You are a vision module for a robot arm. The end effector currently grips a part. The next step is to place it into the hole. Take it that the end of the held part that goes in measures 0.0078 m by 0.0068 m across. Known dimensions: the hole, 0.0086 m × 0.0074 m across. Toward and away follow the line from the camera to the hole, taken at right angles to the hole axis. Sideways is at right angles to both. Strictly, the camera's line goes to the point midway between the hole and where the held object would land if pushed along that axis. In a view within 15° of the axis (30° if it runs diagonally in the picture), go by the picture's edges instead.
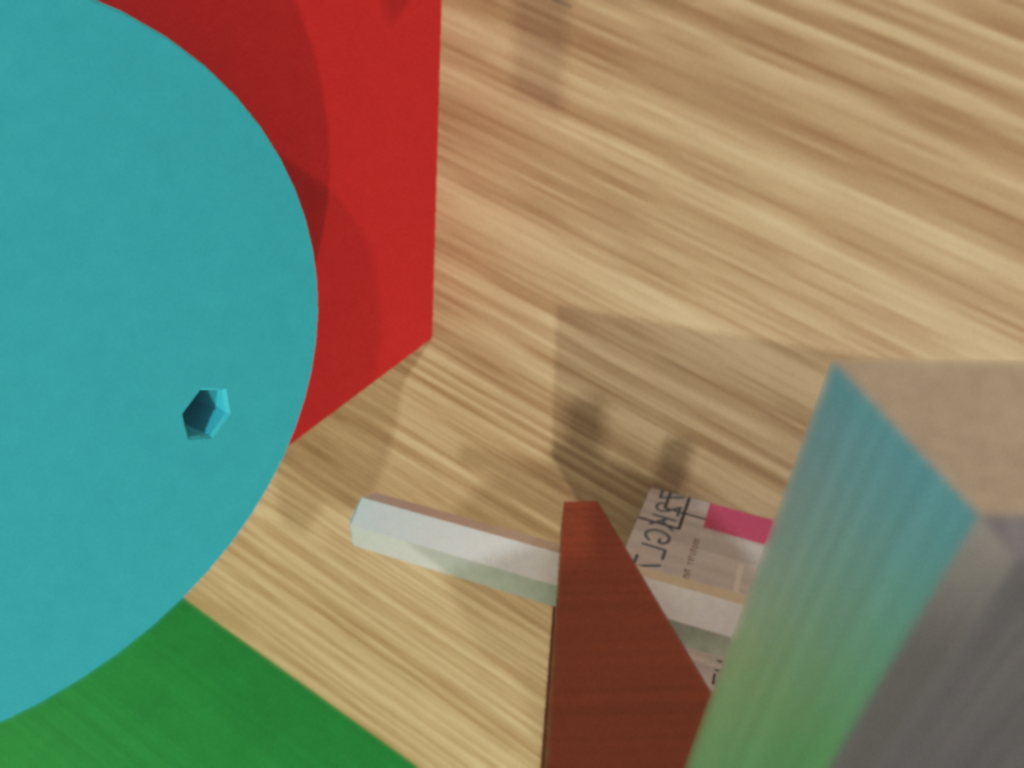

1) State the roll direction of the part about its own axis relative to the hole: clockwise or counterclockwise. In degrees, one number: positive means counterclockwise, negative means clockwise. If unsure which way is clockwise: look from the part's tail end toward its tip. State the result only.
1.5
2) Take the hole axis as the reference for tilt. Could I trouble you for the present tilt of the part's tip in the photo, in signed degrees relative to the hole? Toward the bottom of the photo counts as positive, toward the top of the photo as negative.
+6.7°
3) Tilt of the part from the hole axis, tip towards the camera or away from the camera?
towards
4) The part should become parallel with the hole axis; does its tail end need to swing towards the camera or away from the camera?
towards
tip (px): (361, 517)
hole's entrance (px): (207, 413)
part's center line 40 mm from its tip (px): (648, 600)
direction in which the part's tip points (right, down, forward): [-0.95, -0.20, 0.26]
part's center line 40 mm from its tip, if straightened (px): (637, 639)
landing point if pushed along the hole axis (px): (198, 445)
